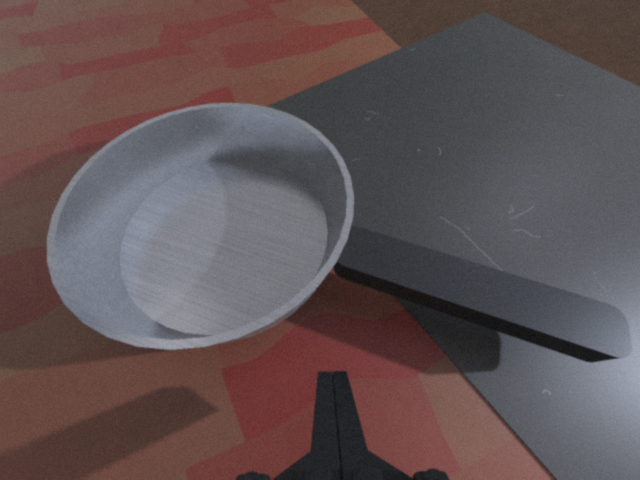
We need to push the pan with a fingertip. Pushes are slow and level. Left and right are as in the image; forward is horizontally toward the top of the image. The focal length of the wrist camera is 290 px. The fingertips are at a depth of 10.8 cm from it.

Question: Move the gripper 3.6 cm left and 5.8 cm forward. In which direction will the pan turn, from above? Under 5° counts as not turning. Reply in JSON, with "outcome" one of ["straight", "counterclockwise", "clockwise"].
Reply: {"outcome": "straight"}

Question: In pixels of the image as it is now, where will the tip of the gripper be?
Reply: (254, 248)

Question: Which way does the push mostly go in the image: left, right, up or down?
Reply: up
